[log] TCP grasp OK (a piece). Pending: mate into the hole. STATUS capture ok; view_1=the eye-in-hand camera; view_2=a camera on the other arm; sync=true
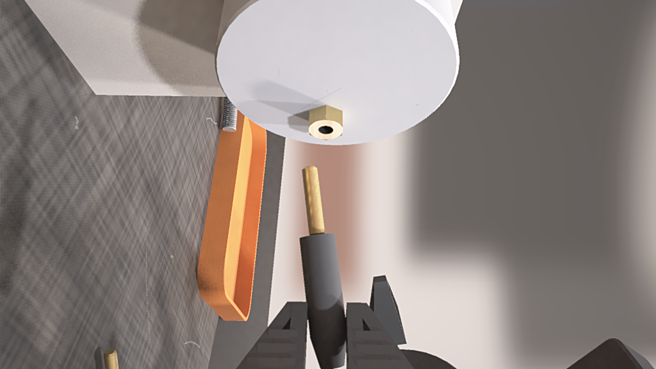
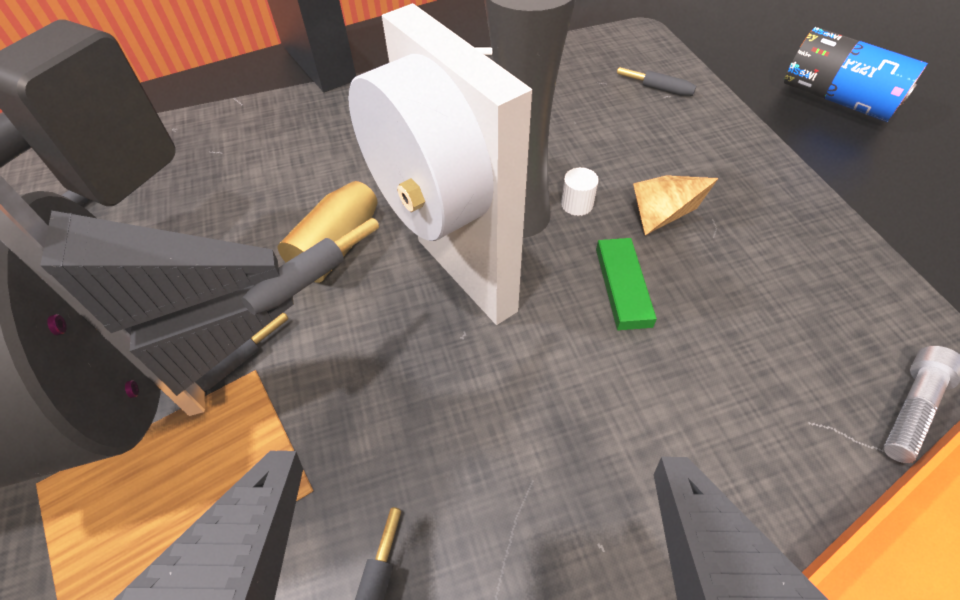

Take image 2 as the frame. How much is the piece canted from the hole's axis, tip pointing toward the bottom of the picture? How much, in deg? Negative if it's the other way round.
-5
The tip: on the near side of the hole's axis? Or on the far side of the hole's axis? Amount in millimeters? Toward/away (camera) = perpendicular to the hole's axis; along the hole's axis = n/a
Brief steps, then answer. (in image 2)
Image 2: tip at (375, 222), hole at (405, 198)
Image 1: tip at (309, 167), hole at (325, 129)
Let g be the gap along the axis, d the offset away from image 2's camera, and s the offset downward in image 2
s ≈ 2.6 mm
In image 2 it looks 12.2 mm out along the axis: 0.95 g + 0.31 d = 12.2
In image 1 it looks -4.1 mm across the axis (right is positive): -0.73 d - 0.68 s = -4.1
Solving: g = 11.8 mm, d = 3.2 mm
Answer: Far side, 3.2 mm
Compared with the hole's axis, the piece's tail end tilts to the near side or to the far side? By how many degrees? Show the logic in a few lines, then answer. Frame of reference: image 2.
If it were straight, the piece would be seen about 76° from end-on
It's seen about 60° from end-on
Its tail end leans 76 - 60 = 16° to the near side, so its tip points to the far side
Answer: Near side, 16°
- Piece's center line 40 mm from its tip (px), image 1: (327, 327)
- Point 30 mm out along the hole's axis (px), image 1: (323, 233)
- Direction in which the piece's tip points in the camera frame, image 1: [-0.12, -0.97, 0.21]
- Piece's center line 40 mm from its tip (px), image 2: (274, 289)
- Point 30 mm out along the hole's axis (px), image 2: (323, 240)
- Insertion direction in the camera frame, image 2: [0.80, -0.49, 0.34]
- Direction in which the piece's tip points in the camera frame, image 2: [0.62, -0.55, 0.55]
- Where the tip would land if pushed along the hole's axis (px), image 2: (406, 206)
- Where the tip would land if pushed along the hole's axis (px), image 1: (310, 129)
